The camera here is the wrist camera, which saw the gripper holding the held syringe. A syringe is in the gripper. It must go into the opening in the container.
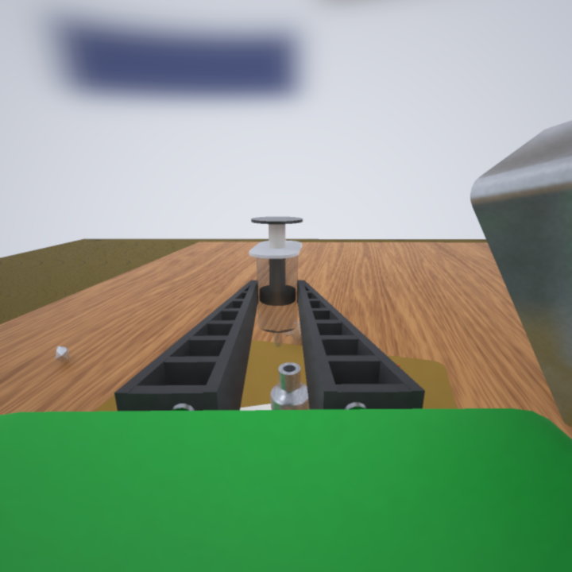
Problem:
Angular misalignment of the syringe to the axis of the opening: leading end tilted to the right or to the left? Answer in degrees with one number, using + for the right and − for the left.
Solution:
-2
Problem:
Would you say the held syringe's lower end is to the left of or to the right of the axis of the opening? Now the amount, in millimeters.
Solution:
6 mm left
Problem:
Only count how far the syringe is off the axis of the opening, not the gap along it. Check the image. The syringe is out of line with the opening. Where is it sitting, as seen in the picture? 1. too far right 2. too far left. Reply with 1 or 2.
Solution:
2
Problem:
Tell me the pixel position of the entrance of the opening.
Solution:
(289, 368)
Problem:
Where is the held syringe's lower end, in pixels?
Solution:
(278, 345)
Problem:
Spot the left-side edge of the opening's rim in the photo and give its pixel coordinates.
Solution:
(282, 368)
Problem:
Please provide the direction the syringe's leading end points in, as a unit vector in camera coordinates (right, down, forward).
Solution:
[0.00, 0.96, 0.29]
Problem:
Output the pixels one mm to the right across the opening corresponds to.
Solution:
1.7
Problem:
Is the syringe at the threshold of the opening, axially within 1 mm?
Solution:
no
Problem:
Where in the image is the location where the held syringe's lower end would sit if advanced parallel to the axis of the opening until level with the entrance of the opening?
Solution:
(279, 368)
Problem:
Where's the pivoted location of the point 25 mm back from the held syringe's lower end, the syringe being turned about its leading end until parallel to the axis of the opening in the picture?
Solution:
(276, 305)
